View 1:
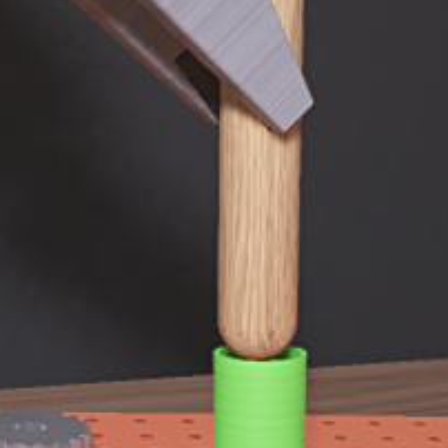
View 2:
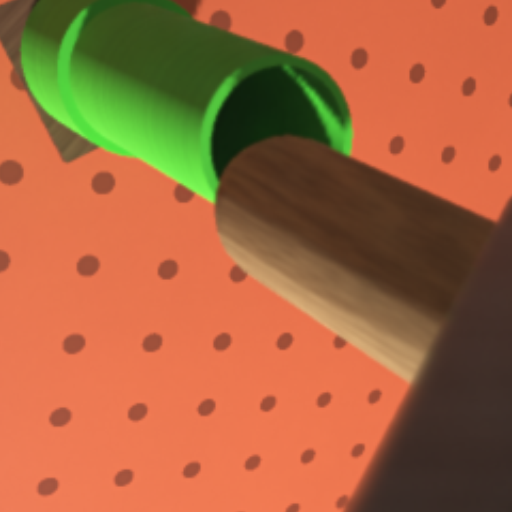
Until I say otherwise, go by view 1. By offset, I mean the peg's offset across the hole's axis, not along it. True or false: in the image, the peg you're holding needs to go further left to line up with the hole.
False
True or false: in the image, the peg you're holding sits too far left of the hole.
True
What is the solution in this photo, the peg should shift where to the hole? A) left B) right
B
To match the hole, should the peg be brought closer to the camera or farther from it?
Farther
